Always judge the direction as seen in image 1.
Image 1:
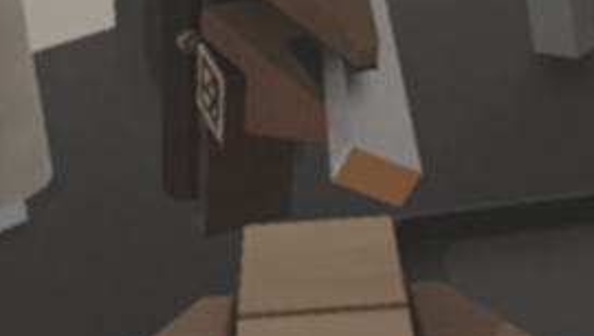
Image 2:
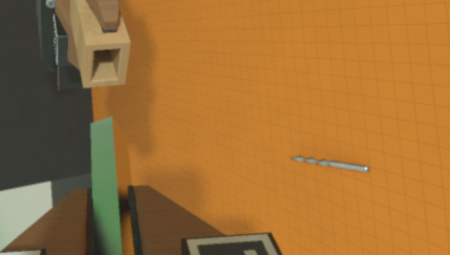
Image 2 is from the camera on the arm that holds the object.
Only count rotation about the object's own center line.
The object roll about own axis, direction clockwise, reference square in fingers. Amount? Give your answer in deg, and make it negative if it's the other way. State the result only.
22
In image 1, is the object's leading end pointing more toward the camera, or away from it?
Toward
